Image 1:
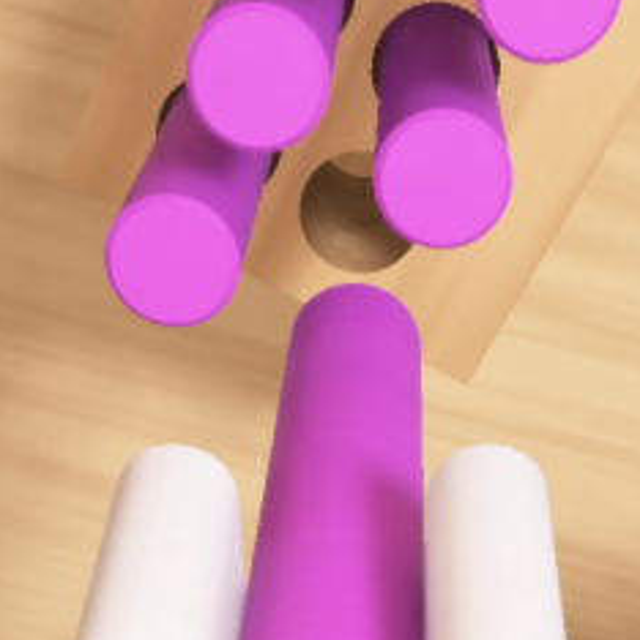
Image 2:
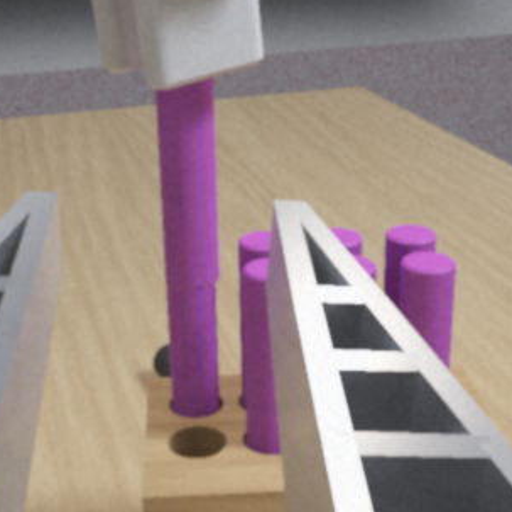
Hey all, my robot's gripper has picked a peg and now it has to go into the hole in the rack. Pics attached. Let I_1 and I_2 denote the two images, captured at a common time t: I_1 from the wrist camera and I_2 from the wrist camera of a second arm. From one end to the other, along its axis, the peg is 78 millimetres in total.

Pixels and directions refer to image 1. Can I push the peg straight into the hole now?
Yes. It's lined up and straight, so guide it straight in.
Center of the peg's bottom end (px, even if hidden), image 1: [355, 344]
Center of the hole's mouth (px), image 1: [360, 213]
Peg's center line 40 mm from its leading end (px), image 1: [338, 568]
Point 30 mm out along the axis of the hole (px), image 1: [352, 311]
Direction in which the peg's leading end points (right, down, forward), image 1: [0.00, -0.55, 0.84]
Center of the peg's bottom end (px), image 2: [192, 280]
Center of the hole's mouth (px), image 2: [197, 442]
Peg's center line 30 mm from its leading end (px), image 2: [186, 137]
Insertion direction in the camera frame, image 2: [0.03, 0.93, 0.37]
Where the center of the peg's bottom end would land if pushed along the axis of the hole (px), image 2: [199, 442]
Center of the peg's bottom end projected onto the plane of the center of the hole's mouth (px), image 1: [365, 211]
